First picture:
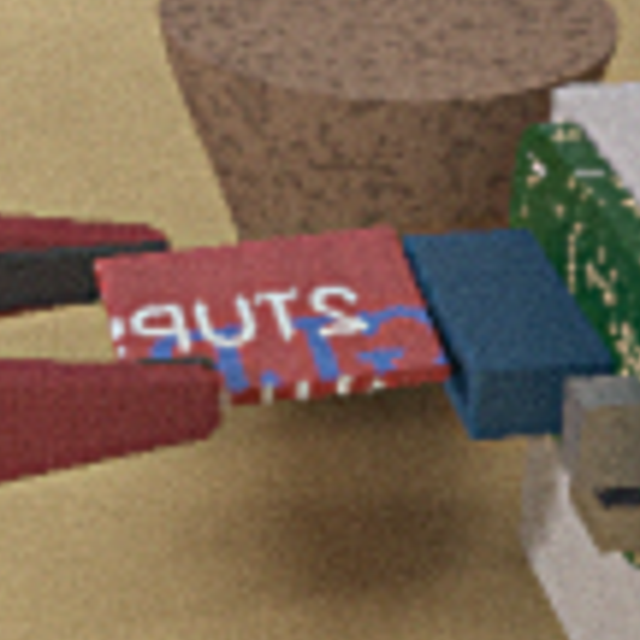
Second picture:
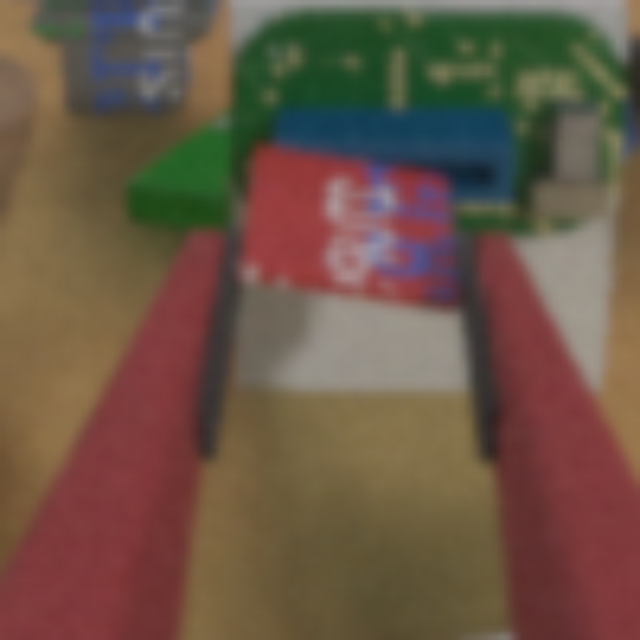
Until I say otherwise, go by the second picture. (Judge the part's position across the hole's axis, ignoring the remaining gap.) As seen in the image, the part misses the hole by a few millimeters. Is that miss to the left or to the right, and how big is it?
To the left, 5.5 mm
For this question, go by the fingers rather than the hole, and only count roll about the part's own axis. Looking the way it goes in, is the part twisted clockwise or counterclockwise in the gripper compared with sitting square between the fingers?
It's twisted clockwise in the gripper.
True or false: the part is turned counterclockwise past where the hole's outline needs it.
False
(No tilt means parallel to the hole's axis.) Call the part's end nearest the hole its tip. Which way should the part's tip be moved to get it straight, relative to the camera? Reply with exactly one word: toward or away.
away
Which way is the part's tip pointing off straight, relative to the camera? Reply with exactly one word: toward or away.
toward
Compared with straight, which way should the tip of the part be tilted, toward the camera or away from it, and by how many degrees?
Away from the camera, 3°
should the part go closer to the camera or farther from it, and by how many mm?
farther from the camera, 1.4 mm
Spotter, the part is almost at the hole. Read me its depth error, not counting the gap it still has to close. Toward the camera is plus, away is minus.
+1.4 mm
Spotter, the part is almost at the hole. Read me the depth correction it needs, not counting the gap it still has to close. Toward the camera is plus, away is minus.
-1.4 mm
